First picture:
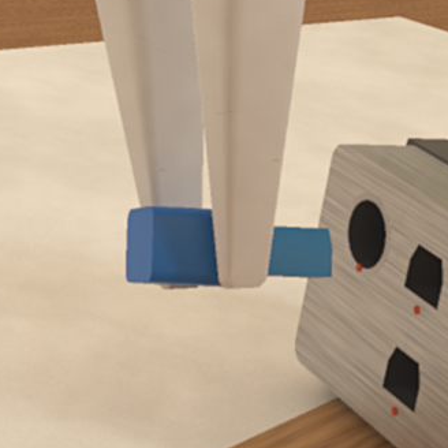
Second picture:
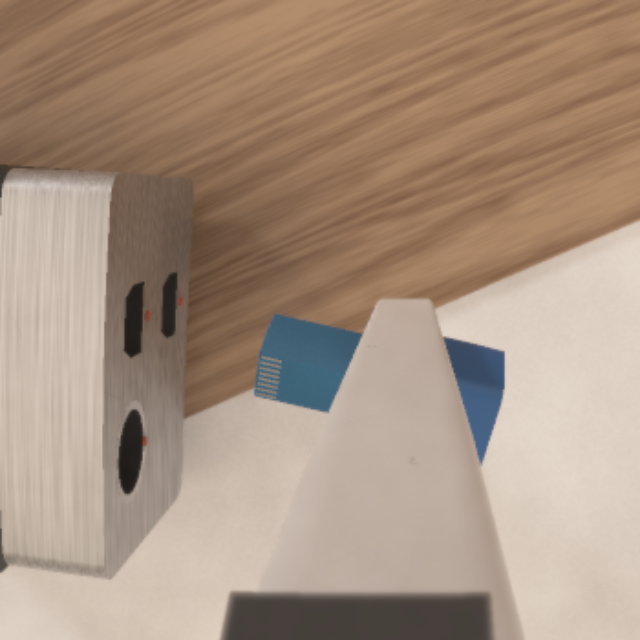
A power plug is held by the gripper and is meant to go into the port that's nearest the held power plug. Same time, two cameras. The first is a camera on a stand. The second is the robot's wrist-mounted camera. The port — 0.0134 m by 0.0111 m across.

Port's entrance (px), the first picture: (425, 275)
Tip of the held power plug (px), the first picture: (320, 253)
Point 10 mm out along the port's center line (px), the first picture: (386, 275)
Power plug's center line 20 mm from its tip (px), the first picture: (233, 249)
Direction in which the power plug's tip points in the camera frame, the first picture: [0.96, 0.06, 0.26]
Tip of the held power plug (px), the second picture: (263, 358)
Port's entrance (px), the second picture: (133, 320)
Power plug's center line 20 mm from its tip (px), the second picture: (374, 384)
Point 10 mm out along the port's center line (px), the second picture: (186, 324)
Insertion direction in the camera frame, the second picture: [-1.00, -0.08, -0.03]
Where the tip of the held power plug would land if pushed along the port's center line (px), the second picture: (127, 347)
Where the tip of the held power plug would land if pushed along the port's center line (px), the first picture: (417, 253)
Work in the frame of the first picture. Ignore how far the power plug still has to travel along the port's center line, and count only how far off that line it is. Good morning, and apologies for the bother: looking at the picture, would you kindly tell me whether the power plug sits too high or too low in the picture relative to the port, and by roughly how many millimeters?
Too high, by 5 mm
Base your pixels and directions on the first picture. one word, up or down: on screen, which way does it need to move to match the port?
down
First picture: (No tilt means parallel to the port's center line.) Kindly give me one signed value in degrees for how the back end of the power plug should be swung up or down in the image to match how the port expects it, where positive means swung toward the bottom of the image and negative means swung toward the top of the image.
+2.7°
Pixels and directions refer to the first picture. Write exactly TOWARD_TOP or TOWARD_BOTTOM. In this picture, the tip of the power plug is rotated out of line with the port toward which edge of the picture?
TOWARD_BOTTOM
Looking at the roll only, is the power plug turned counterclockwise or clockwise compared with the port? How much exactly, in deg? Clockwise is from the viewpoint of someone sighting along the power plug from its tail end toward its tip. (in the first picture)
22.9° counterclockwise
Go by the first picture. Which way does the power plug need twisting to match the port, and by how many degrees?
Clockwise, 22.9°
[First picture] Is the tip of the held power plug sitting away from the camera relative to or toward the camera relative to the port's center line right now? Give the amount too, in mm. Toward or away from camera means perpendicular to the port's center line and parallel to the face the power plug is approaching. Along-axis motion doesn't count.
3 mm away
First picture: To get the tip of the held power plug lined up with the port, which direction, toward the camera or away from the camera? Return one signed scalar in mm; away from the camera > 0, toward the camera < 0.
-3
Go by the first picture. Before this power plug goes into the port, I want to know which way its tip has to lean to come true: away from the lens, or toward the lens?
Away from the lens
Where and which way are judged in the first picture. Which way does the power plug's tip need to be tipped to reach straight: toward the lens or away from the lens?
Away from the lens, by 8.1°.
